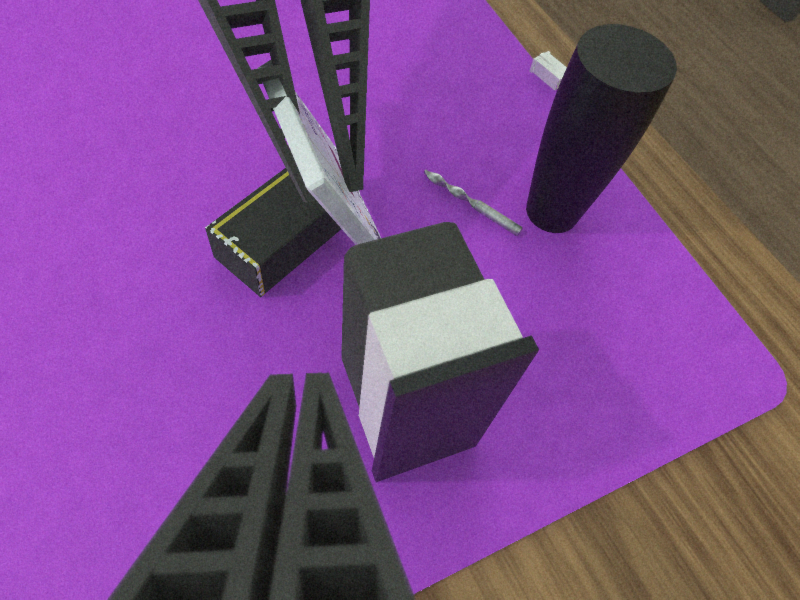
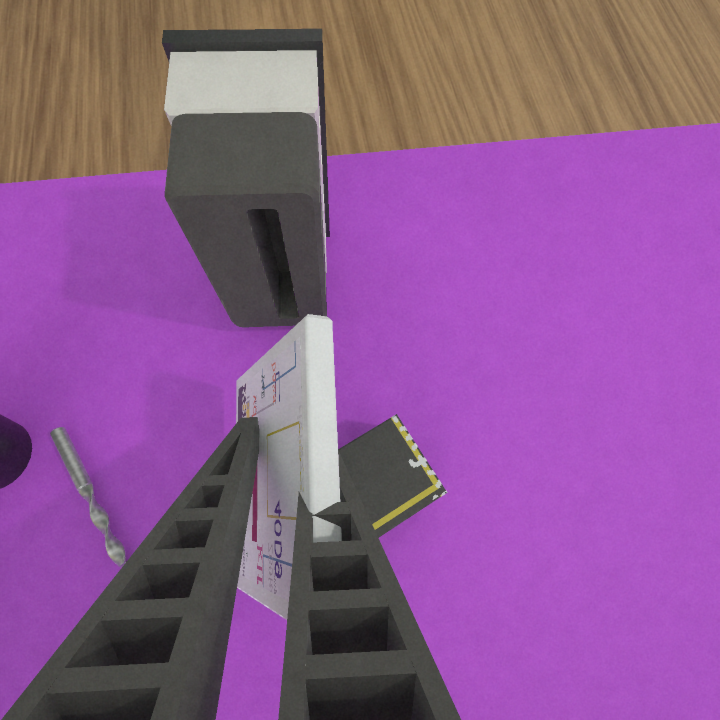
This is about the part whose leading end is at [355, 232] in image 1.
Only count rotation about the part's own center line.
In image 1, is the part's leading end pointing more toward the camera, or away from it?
Toward
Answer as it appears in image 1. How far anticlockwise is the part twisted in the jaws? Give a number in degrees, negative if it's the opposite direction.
25
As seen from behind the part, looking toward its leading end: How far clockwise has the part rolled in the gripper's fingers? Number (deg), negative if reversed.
25
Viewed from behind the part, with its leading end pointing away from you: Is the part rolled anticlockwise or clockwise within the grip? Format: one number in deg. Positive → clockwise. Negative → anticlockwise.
25
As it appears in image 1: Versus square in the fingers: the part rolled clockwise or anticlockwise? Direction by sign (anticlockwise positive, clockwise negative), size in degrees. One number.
25
